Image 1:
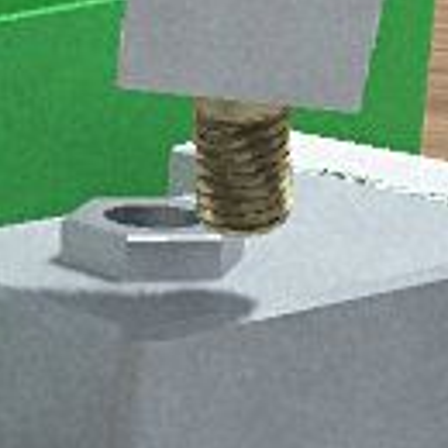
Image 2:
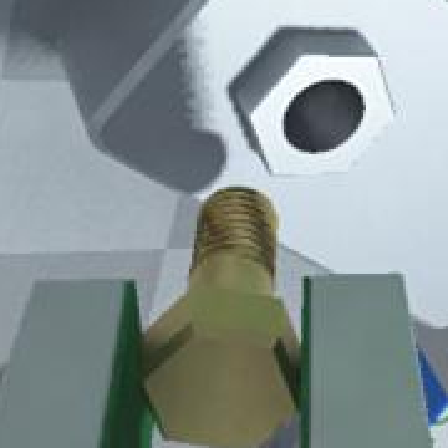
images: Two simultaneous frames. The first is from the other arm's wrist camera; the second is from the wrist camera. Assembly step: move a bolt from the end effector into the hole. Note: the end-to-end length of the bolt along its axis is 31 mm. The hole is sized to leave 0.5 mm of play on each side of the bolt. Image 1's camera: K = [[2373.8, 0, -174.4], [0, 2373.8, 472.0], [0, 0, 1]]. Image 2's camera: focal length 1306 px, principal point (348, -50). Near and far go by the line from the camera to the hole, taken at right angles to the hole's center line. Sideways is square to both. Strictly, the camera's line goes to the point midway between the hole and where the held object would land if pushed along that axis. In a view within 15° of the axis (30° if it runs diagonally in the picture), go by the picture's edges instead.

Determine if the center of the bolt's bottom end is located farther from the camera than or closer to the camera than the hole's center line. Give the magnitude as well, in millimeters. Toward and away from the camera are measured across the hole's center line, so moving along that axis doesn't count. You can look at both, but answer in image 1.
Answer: Closer, 12.6 mm
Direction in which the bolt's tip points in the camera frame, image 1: [0.12, 0.77, 0.63]
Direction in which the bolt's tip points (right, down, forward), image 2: [-0.02, -0.39, 0.92]
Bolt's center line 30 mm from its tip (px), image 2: (220, 390)
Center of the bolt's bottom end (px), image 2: (238, 217)
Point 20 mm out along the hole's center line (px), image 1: (166, 32)
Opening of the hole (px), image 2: (324, 116)
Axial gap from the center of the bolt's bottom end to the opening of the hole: 3.9 mm
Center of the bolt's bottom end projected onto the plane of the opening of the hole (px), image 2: (229, 198)
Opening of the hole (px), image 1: (154, 216)
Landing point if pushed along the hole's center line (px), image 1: (240, 249)
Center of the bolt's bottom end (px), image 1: (243, 212)
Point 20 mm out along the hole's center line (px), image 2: (386, 213)
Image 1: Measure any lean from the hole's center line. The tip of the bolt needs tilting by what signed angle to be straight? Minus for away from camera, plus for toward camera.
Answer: +20°
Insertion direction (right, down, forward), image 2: [-0.36, -0.44, 0.82]
